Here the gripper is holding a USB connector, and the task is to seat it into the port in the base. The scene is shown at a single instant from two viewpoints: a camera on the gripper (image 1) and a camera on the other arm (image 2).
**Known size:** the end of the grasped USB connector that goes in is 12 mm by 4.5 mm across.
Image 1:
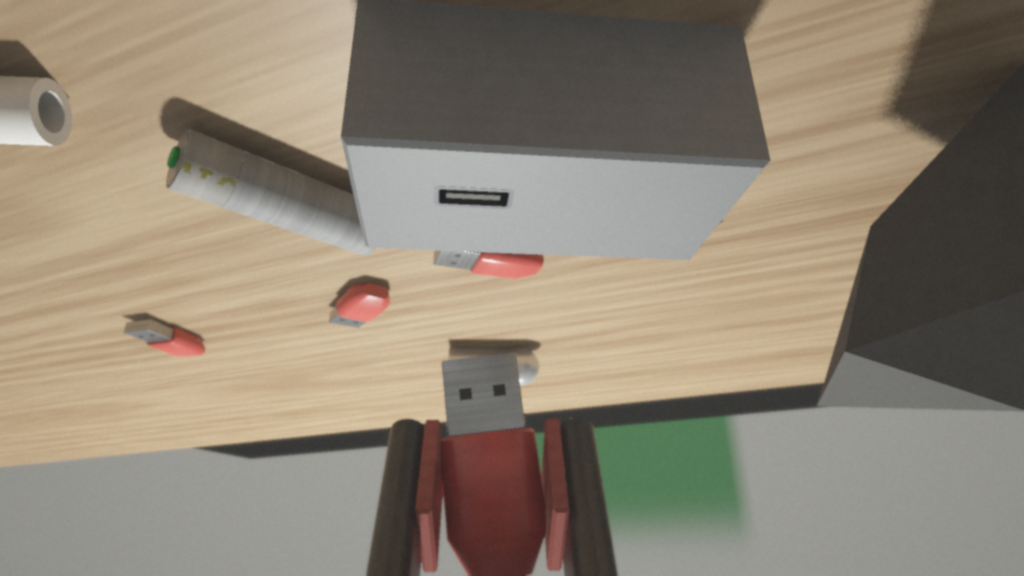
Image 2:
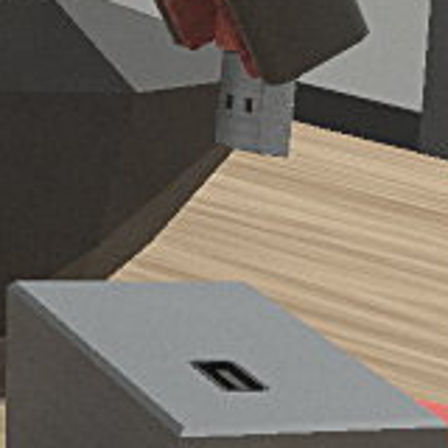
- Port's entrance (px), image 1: (473,197)
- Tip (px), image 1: (478,359)
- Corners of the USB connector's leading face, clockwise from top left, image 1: (440,360), (516,352), (515,358), (442,366)
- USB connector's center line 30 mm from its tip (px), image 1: (500,559)
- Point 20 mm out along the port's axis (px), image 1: (472,301)
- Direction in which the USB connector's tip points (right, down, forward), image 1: [-0.12, -0.94, 0.32]
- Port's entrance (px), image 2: (228,375)
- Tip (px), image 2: (251,151)
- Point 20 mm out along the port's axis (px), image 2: (236,225)
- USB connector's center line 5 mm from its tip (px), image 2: (254,111)
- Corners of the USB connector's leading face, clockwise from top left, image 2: (214,144), (246,148), (289,158), (256,154)
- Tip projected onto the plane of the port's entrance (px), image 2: (239,372)
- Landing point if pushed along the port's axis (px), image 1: (480,204)
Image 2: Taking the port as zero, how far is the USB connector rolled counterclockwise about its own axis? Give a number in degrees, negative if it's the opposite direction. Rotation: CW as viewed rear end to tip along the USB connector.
4.5
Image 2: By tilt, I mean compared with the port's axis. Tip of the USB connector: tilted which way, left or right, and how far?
1.9° to the left
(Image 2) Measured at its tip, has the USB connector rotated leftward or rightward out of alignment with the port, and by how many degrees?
Leftward, 1.9°
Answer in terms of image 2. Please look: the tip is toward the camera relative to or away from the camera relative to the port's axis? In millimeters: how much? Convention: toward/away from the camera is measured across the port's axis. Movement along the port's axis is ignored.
Away, 2 mm
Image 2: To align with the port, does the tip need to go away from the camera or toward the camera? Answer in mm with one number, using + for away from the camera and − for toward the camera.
-2
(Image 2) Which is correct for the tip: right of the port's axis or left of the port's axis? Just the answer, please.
Right
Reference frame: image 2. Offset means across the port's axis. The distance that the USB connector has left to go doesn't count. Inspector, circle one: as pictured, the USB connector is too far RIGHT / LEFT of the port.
Right
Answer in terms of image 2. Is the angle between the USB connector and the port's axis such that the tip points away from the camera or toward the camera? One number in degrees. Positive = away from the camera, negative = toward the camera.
-8.1
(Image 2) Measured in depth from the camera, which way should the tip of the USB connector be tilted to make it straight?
Away from the camera
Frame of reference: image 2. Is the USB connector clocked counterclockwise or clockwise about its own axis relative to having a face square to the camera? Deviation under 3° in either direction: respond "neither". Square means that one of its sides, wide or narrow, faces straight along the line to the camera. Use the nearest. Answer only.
Counterclockwise
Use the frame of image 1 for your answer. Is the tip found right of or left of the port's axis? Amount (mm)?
Right, 1 mm
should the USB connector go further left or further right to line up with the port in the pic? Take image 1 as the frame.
further left
